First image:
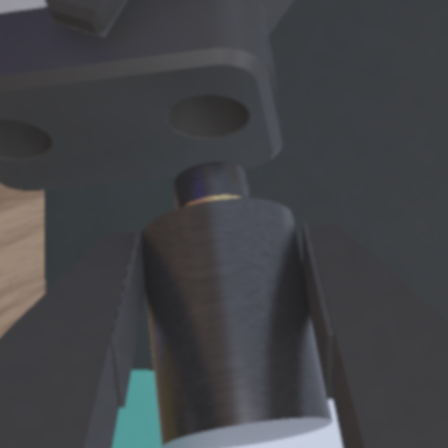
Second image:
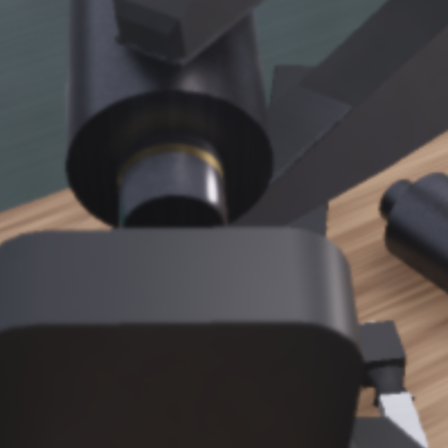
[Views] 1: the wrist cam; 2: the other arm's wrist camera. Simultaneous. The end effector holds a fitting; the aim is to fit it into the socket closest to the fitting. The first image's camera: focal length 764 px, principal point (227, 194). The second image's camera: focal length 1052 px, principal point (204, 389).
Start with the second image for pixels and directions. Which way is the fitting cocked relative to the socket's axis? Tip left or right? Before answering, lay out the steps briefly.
Tip at (173, 230)
30 mm back along its center line: (164, 72)
If it were straight, that would be at (173, 89)
The difference has a component of 8.2 px left
At about 6.93 px/mm, that's 8.2 / 6.93 = 1.2 mm
Its rear end leans asin(1.2 / 30) = 2° that way, so its tip points right
Final answer: Right

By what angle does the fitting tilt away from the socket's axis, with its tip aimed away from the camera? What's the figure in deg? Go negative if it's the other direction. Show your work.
Tip at (173, 230)
30 mm back along its center line: (164, 72)
If it were straight, that would be at (173, 89)
The difference has a component of 18.2 px toward the camera
At about 5.89 px/mm, that's 18.2 / 5.89 = 3.1 mm
Its rear end leans asin(3.1 / 30) = 6° that way, so its tip points away from the camera
Final answer: +6

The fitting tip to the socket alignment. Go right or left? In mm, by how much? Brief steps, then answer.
Tip at (173, 230), socket at (190, 295)
Gap along the axis ≈ 11.9 mm
Pushed straight in, it lands at (173, 297)
Its miss has a component of 16.4 px left
Scale that way ≈ 8.28 px/mm
Offset = 16.4 / 8.28 = 2.0 mm
Final answer: 2.0 mm right

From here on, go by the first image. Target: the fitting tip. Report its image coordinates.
(209, 178)

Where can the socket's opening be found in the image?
(207, 118)

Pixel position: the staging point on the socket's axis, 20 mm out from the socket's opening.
(210, 214)

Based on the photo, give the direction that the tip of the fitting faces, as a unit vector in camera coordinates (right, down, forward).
[-0.14, -0.90, 0.41]

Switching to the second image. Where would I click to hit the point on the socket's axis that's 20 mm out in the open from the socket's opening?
(188, 186)

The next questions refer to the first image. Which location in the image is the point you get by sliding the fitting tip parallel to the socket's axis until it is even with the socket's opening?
(208, 123)
